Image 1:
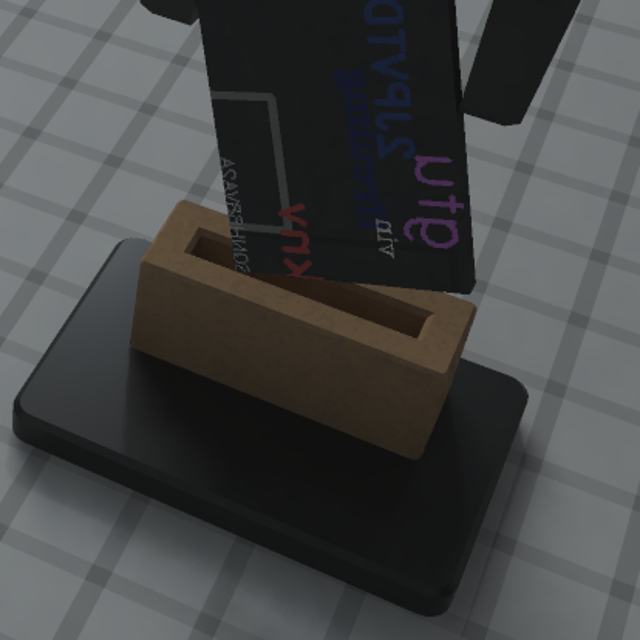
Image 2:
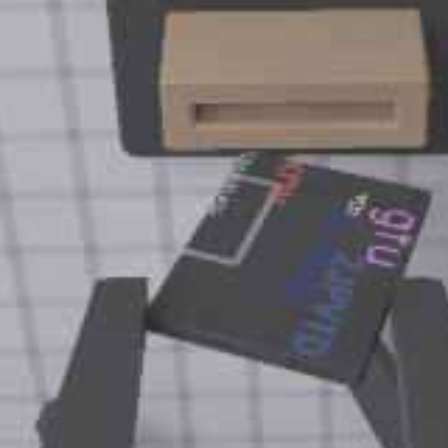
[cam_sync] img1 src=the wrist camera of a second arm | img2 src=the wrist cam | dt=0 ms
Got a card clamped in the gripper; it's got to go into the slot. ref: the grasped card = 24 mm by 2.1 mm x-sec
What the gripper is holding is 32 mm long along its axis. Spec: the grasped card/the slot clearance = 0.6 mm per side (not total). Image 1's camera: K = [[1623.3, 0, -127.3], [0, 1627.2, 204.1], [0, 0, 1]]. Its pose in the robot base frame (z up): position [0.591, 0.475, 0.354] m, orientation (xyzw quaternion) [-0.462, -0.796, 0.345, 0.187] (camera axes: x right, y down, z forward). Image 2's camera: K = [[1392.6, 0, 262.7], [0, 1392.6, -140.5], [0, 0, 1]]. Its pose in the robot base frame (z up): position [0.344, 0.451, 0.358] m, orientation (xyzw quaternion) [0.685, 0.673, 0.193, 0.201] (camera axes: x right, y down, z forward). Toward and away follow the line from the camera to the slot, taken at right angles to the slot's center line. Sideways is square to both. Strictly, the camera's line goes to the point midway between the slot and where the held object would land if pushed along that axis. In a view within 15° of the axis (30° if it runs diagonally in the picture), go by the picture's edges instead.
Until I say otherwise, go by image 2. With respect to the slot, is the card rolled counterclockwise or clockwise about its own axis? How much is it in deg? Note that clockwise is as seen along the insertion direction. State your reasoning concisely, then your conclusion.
Across its leading end, its midline runs from [245, 155] to [431, 197]
Matched to the slot, that would run from [245, 156] to [431, 196]
So it's rolled about 1° clockwise
Answer: 1 deg clockwise

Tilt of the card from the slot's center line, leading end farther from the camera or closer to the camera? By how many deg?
10 deg farther

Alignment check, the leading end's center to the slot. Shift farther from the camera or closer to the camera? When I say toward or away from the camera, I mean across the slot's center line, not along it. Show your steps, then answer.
Image 2: leading end at [336, 175], slot at [295, 116]
Image 1: leading end at [351, 278], slot at [306, 281]
Let g be the gap along the axis, d the offset away from image 2's camera, and s the offset to the right in image 2
s ≈ 4.9 mm
In image 2 it looks 7.4 mm out along the axis: 0.68 g + 0.73 d - 0.01 s = 7.4
In image 1 it looks 1.4 mm out along the axis: 0.71 g - 0.7 d - 0.11 s = 1.4
Solving: g = 6.7 mm, d = 4.0 mm
Answer: closer

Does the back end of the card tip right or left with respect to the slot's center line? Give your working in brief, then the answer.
Leading end at [336, 175]
30 mm back along its center line: [254, 339]
If it were straight, that would be at [347, 382]
The difference has a component of 90.7 px left
At about 9.47 px/mm, that's 90.7 / 9.47 = 9.6 mm
Its back end leans asin(9.6 / 30) = 19° that way, so its leading end points right
Answer: left
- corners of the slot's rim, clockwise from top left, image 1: [201, 231], [427, 314], [418, 335], [190, 250]
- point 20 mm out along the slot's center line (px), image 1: [339, 142]
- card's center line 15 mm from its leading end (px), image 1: [337, 146]
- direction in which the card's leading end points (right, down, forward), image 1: [0.22, 0.87, 0.43]
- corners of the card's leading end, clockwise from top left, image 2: [245, 148], [431, 190], [430, 204], [245, 162]
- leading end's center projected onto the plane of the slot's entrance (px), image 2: [334, 138]
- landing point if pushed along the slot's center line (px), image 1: [340, 322]

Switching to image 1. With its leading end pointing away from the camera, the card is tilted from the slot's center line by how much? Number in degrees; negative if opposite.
-12

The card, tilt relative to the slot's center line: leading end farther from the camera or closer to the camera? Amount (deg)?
12 deg closer
